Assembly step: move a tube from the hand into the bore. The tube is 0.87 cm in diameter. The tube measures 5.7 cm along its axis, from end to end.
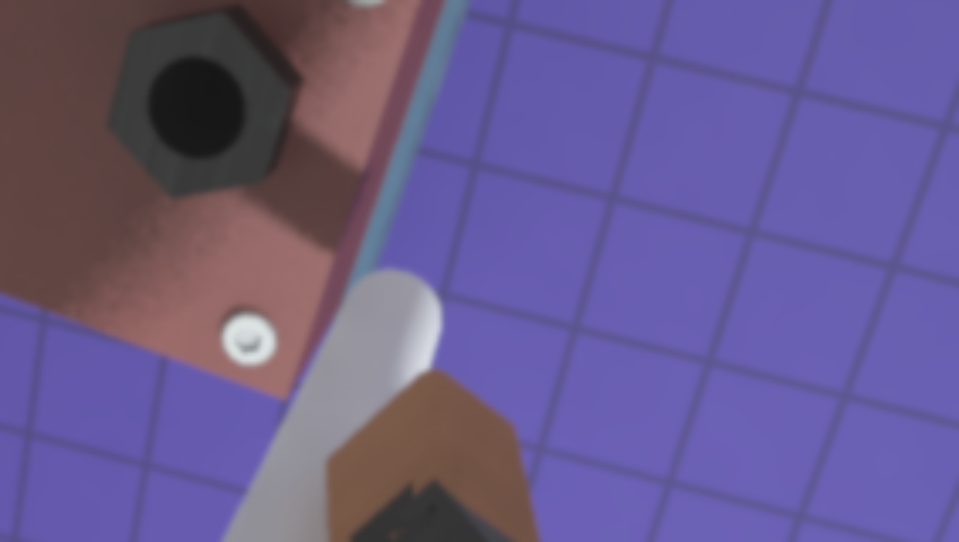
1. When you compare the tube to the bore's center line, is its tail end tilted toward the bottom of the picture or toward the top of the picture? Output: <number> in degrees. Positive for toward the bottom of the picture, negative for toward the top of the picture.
0
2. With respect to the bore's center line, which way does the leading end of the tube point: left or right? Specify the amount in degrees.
1° left
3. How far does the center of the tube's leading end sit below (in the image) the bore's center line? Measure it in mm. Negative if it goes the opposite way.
+15.5
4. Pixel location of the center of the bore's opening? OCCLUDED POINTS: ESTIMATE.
(196, 108)
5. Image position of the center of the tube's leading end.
(392, 317)
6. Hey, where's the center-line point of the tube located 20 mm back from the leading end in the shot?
(360, 396)
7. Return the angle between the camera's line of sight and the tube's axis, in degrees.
19
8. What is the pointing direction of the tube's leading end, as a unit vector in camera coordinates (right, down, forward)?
[0.16, -0.38, 0.91]
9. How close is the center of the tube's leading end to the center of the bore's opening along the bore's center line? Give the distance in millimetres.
11.4 mm
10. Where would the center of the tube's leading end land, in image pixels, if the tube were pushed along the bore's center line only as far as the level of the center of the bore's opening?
(409, 281)
